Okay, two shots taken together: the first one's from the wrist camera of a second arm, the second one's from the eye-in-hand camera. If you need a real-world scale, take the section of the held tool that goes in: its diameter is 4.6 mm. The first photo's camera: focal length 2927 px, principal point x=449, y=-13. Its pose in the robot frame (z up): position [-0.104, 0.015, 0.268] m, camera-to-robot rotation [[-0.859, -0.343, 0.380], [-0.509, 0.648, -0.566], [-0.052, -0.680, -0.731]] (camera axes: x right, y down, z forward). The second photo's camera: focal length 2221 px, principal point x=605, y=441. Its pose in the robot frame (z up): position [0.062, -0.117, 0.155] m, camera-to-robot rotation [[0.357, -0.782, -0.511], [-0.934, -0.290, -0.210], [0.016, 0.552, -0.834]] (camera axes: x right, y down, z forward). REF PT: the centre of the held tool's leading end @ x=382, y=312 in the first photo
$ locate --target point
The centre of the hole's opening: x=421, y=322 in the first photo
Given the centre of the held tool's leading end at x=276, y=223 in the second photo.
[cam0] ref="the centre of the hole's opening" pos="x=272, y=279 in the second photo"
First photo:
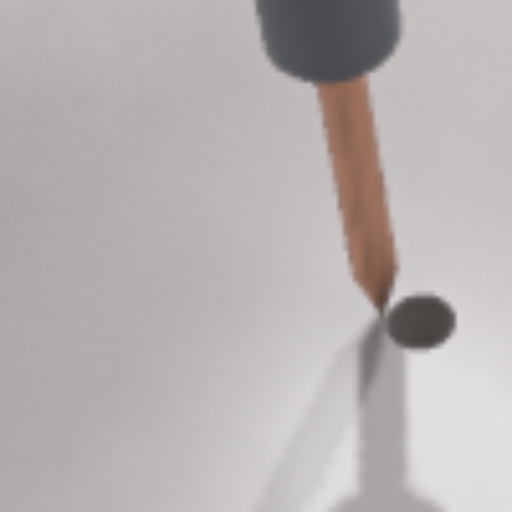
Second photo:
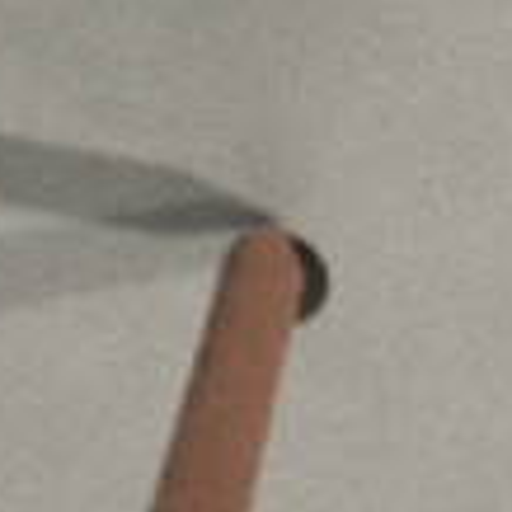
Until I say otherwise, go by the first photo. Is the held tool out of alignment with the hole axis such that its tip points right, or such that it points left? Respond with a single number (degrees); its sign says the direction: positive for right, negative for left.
2
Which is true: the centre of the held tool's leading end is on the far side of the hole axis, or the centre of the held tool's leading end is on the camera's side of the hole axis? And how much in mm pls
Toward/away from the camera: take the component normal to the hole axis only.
2 mm to the far side
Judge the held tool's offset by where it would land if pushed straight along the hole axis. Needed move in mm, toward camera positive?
2 mm
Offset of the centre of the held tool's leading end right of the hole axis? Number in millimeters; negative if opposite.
-4
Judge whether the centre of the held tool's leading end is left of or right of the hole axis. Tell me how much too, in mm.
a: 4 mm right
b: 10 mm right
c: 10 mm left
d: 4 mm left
d
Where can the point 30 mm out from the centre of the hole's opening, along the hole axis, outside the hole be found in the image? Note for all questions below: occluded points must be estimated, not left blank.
x=401, y=121
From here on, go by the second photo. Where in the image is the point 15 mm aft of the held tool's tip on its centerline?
x=243, y=346
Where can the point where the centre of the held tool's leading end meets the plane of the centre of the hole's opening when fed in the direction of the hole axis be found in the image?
x=276, y=221
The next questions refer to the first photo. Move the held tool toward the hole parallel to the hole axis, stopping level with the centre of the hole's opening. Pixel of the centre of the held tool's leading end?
x=382, y=313
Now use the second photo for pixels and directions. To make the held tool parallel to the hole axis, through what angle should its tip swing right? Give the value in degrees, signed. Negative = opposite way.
-1
